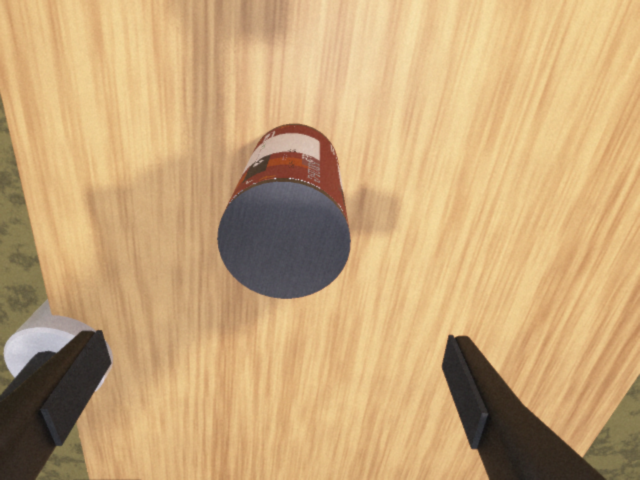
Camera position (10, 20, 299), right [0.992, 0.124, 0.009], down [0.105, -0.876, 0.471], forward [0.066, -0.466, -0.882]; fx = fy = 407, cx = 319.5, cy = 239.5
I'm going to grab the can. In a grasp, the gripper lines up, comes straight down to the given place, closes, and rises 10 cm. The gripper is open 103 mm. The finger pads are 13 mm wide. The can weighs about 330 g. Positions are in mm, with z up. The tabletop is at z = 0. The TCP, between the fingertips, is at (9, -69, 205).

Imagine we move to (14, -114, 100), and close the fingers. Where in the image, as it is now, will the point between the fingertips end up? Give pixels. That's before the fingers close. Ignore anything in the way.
(294, 281)

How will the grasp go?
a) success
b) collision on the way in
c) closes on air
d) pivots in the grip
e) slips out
e

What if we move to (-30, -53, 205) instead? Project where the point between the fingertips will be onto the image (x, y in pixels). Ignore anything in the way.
(142, 294)

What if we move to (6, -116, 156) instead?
(271, 350)

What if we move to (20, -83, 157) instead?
(309, 297)

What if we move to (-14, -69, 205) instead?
(199, 341)

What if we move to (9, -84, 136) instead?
(287, 269)

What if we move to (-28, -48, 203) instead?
(151, 275)

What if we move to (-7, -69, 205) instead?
(224, 343)

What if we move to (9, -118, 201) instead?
(268, 442)
